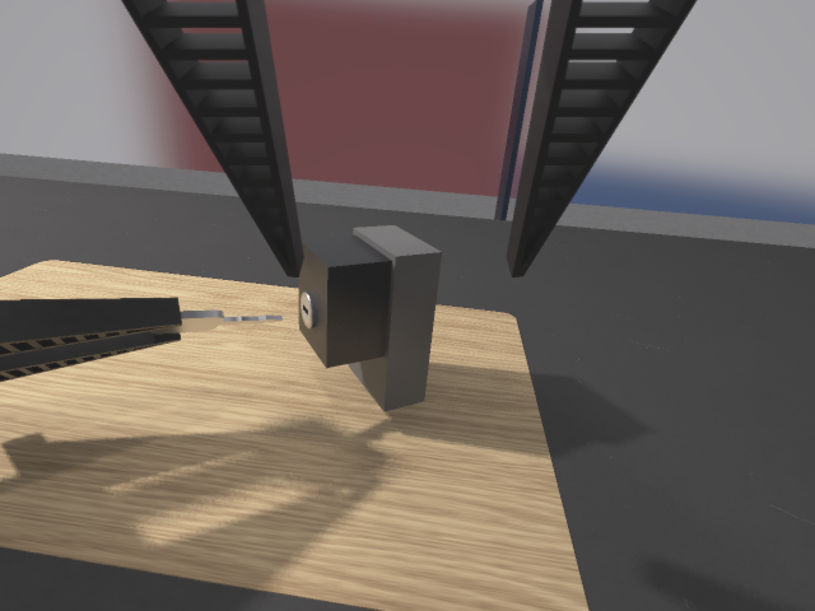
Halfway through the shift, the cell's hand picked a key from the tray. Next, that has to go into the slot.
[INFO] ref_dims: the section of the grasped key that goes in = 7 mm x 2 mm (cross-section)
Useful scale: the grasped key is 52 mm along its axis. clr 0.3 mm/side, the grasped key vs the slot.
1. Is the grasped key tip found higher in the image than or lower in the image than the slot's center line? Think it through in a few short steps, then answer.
Tip at [281, 318], slot at [305, 310]
Gap along the axis ≈ 11.2 mm
Pushed straight in, it lands at [305, 314]
Its miss has a component of 4.4 px toward the bottom of the picture
Scale that way ≈ 2.18 px/mm
Offset = 4.4 / 2.18 = 2.0 mm
So: Lower
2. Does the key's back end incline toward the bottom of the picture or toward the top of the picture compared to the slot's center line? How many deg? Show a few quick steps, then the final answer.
Tip at [281, 318]
30 mm back along its center line: [211, 321]
If it were straight, that would be at [210, 328]
The difference has a component of 7.1 px toward the top of the picture
At about 2.4 px/mm, that's 7.1 / 2.4 = 3.0 mm
Its back end leans asin(3.0 / 30) = 6° that way, so its tip points toward the bottom of the picture
So: Up, 6°
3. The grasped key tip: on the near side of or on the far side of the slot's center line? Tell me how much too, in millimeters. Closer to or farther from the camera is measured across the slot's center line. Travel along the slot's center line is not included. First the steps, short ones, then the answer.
Tip at [281, 318], slot at [305, 310]
Gap along the axis ≈ 11.2 mm
Pushed straight in, it lands at [305, 314]
Its miss has a component of 0.8 px to the far side
Scale that way ≈ 0.61 px/mm
Offset = 0.8 / 0.61 = 1.3 mm
So: Far side, 1.3 mm
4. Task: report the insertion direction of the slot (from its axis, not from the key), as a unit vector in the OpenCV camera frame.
[0.88, -0.13, 0.45]
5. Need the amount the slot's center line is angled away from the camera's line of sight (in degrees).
74°
